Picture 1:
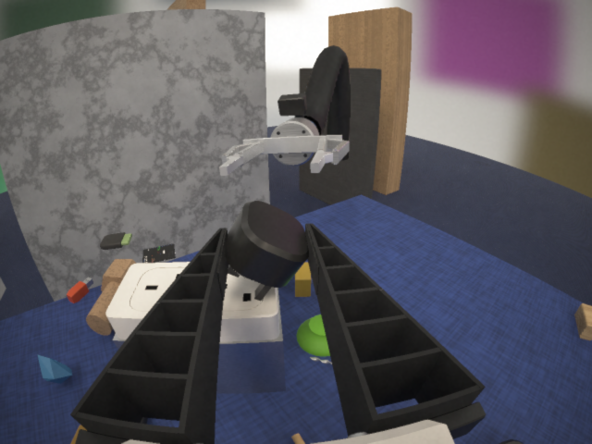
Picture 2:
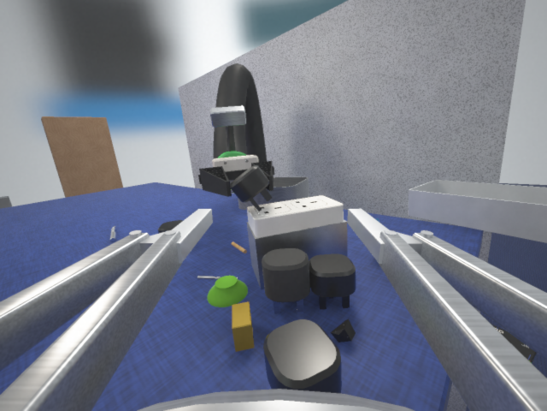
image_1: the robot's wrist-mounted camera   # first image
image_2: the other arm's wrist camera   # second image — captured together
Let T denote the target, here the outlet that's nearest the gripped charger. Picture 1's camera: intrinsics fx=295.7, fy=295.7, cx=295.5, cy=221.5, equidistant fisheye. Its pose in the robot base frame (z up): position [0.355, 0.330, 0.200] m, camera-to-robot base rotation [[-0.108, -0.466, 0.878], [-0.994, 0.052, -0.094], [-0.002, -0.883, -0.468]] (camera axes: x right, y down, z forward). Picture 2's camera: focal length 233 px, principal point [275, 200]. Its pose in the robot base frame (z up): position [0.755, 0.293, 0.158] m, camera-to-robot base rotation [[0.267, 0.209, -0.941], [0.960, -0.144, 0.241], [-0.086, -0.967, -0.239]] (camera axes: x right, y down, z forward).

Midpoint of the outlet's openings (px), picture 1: [232, 285]
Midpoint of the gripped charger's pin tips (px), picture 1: [243, 277]
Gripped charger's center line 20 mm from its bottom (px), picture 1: [258, 255]
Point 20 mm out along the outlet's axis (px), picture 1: [228, 259]
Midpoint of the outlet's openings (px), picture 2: [272, 208]
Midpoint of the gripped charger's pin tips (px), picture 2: [264, 203]
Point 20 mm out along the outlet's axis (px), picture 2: [270, 192]
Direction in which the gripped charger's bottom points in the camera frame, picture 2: [0.59, 0.77, 0.24]
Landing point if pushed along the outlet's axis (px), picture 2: [265, 209]
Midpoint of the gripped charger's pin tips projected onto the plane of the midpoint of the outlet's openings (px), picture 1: [244, 286]
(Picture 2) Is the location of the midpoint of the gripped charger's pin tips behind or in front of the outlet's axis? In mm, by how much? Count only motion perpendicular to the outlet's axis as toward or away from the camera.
0.3 mm in front
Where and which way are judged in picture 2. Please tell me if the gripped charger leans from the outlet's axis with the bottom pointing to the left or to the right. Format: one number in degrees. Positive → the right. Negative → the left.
32
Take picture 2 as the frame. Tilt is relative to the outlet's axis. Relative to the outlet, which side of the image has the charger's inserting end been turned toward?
Right
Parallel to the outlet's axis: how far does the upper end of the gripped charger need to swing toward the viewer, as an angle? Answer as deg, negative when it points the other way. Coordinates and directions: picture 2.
-1
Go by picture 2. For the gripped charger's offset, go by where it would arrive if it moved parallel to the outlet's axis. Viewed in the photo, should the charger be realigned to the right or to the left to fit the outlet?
Right
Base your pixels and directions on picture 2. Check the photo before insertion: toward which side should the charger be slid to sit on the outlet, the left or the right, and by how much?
The right, 8.0 mm
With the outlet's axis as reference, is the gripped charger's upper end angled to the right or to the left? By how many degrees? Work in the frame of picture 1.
30° right
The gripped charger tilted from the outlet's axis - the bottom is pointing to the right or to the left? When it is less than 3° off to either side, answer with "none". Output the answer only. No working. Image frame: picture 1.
Left
